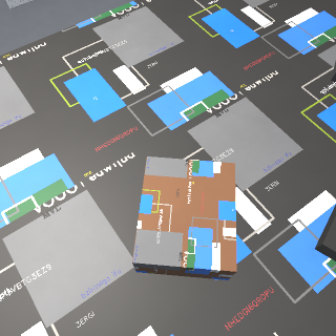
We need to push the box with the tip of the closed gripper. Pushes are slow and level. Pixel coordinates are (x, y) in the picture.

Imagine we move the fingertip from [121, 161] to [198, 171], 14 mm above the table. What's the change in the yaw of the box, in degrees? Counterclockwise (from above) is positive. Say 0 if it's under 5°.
-35
